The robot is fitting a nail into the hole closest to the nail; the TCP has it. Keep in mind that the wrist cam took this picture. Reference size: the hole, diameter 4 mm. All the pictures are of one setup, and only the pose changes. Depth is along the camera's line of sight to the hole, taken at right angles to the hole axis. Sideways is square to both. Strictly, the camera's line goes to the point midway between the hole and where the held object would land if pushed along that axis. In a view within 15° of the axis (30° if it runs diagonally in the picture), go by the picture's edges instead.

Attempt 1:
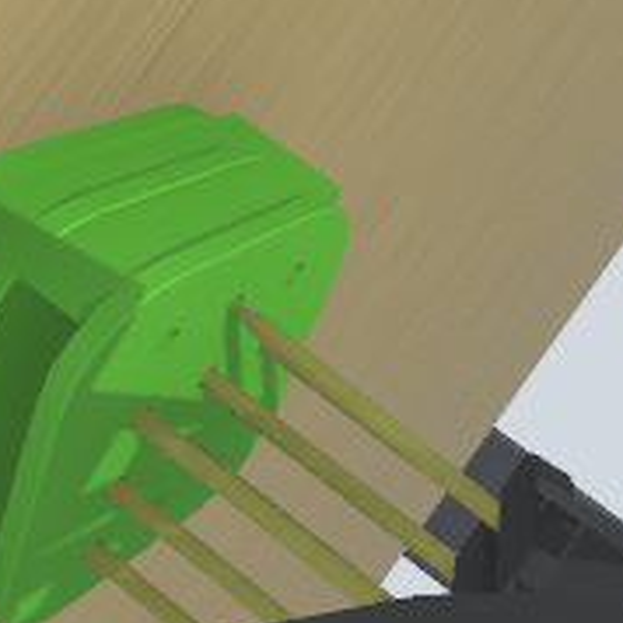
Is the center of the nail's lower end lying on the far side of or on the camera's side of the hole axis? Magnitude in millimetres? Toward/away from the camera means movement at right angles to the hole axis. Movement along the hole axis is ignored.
2.4 mm to the camera's side

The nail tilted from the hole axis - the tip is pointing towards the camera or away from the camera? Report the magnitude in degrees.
3° away

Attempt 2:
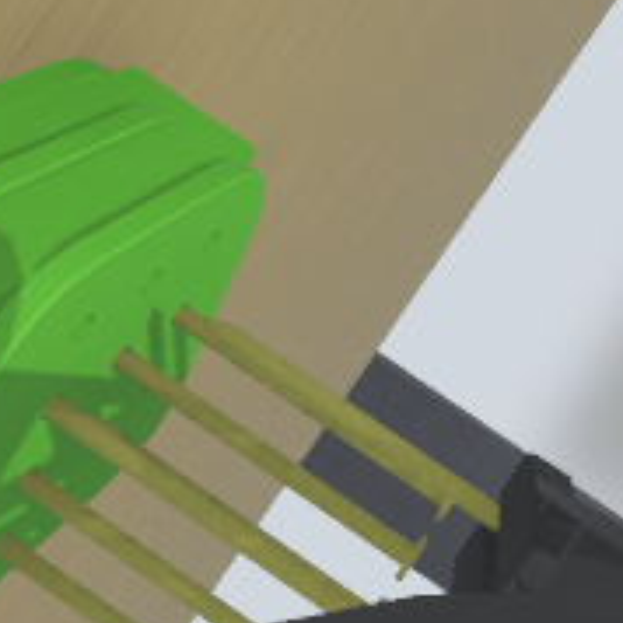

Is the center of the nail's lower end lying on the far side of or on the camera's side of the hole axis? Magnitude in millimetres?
0.2 mm to the far side

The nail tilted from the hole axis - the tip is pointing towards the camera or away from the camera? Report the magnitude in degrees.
0°

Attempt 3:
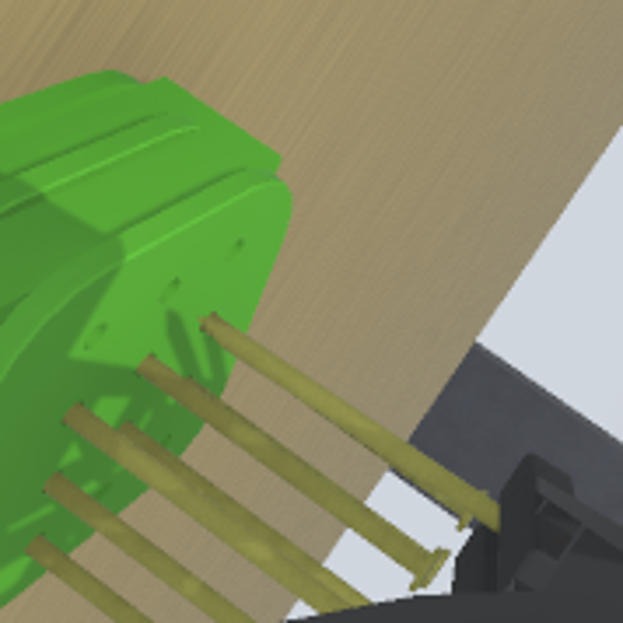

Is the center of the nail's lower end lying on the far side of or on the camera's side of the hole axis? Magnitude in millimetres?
1.8 mm to the camera's side

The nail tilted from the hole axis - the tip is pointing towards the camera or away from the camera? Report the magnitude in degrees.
5° towards

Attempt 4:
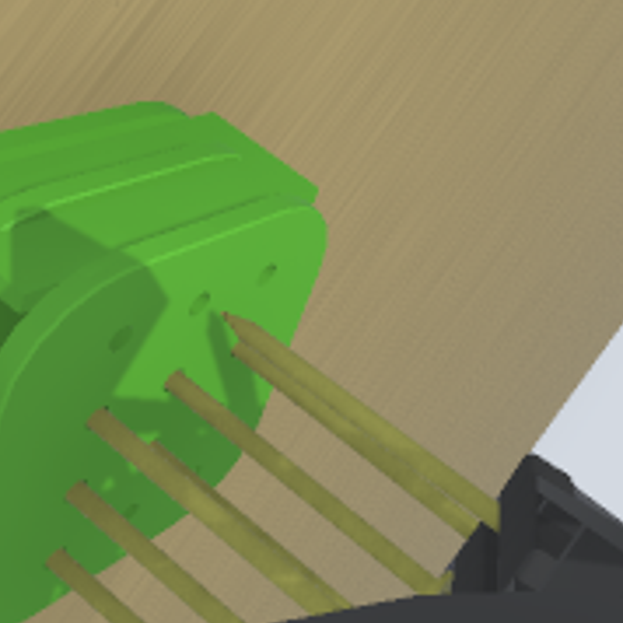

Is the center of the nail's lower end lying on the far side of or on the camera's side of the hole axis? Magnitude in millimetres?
1.7 mm to the far side

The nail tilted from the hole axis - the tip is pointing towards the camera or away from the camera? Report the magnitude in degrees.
2° towards

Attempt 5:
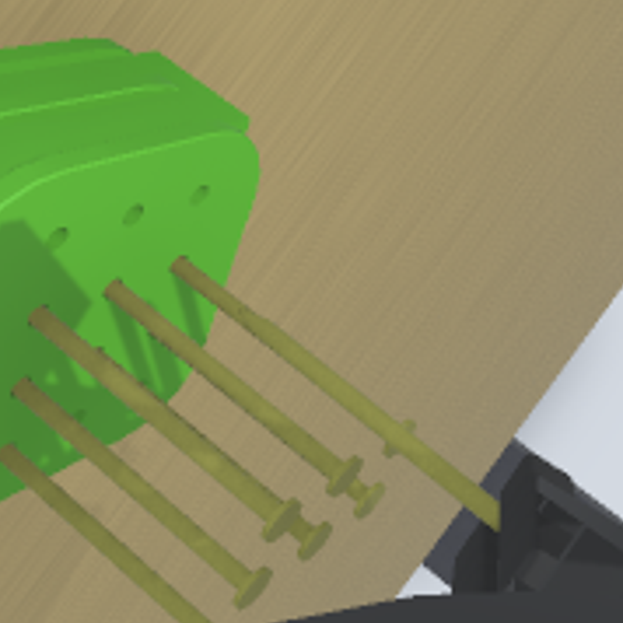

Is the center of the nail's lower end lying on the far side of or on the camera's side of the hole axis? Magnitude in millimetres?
3.4 mm to the camera's side

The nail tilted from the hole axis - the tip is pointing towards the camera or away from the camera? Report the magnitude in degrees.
2° away

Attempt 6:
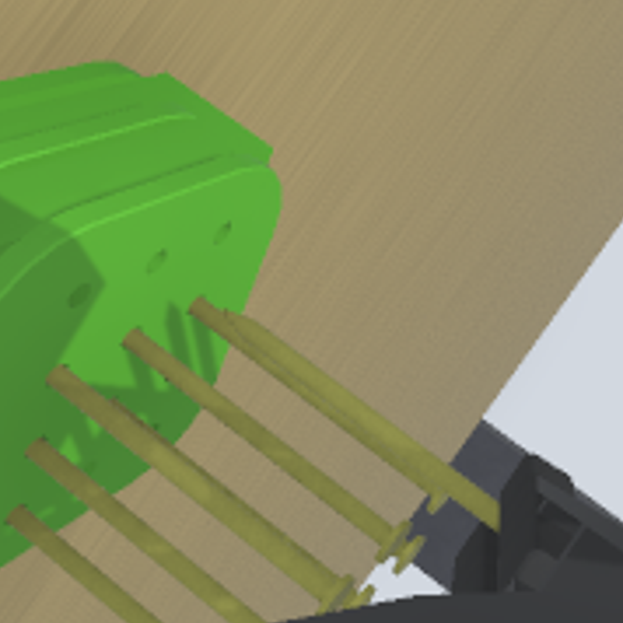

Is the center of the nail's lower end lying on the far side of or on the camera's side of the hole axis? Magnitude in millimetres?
1.0 mm to the far side

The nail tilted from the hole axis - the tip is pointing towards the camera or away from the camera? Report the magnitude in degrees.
0°

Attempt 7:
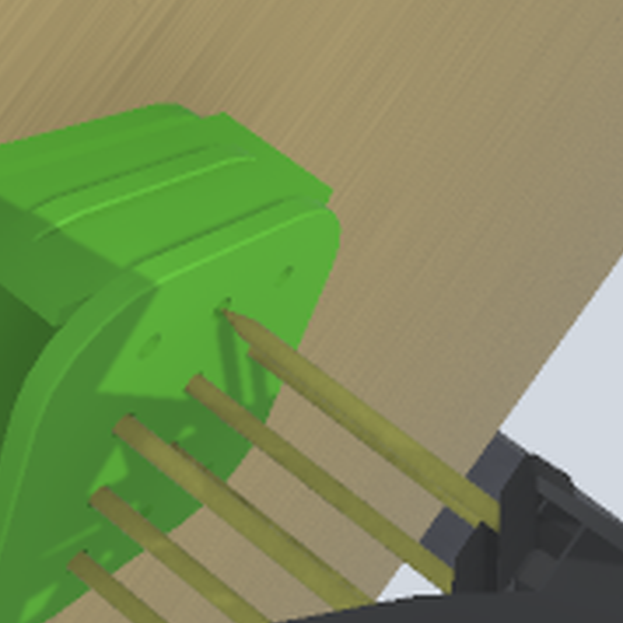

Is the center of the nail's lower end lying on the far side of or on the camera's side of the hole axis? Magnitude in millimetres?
0.0 mm

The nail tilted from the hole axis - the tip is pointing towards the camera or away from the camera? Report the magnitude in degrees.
0°
